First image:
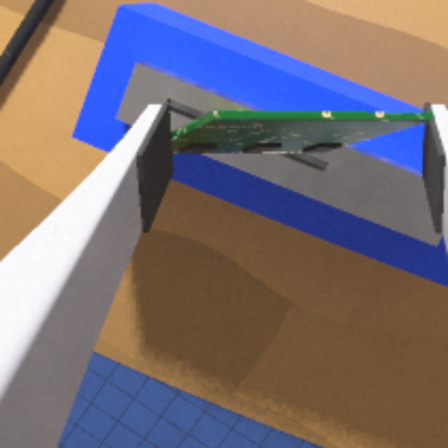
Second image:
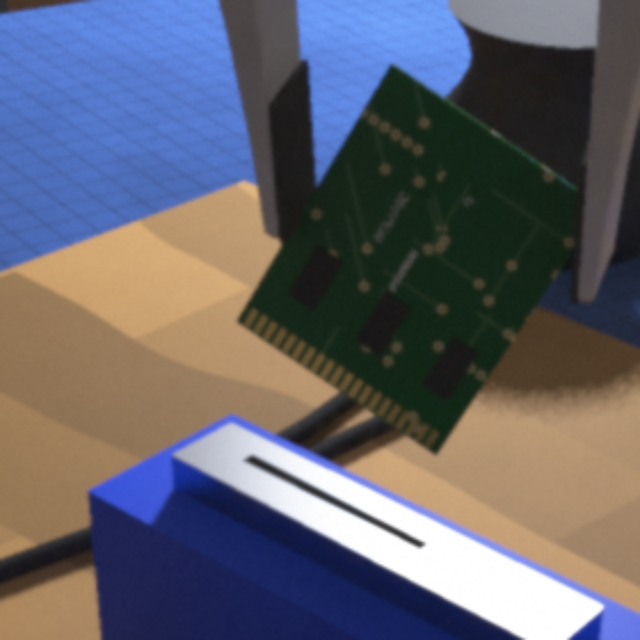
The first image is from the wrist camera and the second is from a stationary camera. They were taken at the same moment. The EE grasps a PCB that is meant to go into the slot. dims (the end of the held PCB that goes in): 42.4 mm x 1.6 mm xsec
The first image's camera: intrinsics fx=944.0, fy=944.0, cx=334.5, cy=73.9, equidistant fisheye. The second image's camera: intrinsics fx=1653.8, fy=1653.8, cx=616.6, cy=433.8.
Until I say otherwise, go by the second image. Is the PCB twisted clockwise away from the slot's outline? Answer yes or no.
No
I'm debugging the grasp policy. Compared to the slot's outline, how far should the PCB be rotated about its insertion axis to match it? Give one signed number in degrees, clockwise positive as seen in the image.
22°
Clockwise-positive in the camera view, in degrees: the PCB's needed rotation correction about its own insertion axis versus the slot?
22°
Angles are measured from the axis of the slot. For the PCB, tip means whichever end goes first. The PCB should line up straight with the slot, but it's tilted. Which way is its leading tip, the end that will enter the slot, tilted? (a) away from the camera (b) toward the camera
b
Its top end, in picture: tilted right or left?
right
